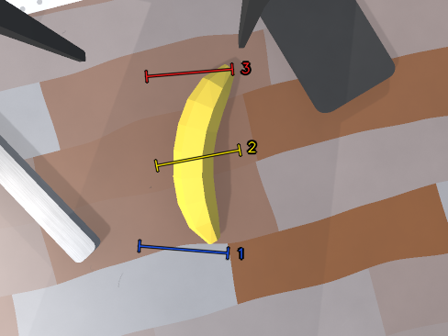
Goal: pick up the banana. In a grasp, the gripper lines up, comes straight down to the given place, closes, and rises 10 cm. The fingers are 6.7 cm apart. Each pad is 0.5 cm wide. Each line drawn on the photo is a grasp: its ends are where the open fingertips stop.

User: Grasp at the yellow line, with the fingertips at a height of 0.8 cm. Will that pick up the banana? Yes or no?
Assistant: Yes
